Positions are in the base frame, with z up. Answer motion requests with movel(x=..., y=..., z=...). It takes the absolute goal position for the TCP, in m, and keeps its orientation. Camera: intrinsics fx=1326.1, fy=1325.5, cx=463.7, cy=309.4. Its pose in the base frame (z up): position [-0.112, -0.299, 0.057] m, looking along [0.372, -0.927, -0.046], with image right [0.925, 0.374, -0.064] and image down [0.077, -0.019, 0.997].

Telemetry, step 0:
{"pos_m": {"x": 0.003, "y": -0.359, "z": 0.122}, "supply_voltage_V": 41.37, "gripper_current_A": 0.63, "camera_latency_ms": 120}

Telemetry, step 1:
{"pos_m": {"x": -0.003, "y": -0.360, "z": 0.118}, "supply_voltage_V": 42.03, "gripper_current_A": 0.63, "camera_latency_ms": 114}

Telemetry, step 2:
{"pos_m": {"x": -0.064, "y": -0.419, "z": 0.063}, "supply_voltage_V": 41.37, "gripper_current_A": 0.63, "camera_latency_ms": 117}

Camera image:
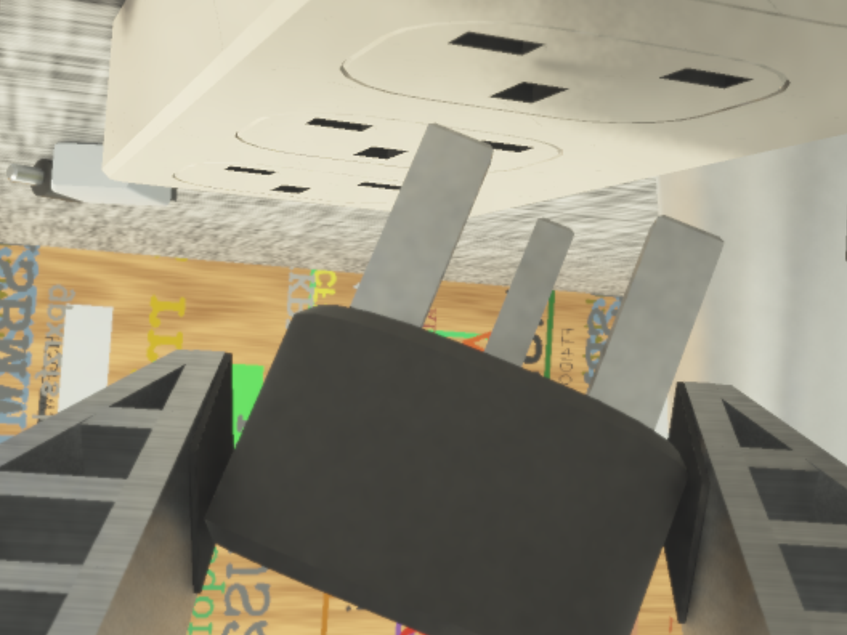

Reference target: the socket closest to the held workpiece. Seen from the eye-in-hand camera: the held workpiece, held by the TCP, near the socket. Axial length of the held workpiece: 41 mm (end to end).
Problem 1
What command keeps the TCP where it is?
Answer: movel(x=-0.064, y=-0.419, z=0.063)
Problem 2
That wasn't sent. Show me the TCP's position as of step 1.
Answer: {"x": -0.003, "y": -0.360, "z": 0.118}
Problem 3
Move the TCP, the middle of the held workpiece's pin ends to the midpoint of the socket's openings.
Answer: movel(x=-0.064, y=-0.421, z=0.050)
